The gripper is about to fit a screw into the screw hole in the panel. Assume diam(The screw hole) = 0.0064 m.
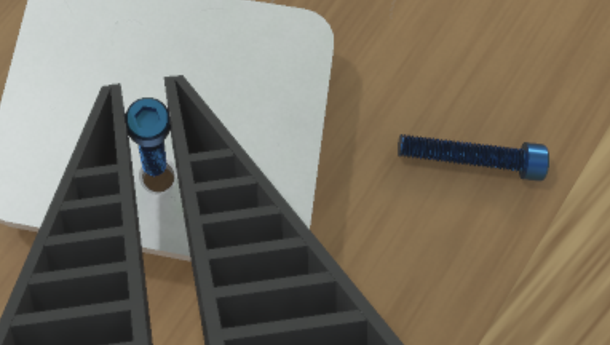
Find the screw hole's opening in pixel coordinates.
(158, 175)
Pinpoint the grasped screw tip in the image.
(154, 164)
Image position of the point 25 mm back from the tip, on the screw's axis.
(148, 126)
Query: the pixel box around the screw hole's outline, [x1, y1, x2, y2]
[142, 159, 174, 191]
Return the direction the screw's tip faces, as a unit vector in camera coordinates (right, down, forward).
[0.06, 0.40, 0.91]
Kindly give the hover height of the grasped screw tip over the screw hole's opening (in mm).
2 mm
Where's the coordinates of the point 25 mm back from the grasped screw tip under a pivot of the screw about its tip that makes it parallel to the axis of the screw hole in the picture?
(149, 125)
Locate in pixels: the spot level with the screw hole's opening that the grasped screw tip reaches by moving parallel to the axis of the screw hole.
(154, 167)
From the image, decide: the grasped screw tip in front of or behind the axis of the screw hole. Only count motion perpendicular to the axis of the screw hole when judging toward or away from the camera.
Behind
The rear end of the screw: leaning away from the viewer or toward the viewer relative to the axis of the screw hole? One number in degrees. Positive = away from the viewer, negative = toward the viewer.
-0.2
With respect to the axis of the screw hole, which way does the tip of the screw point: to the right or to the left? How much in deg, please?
Right, 0.2°
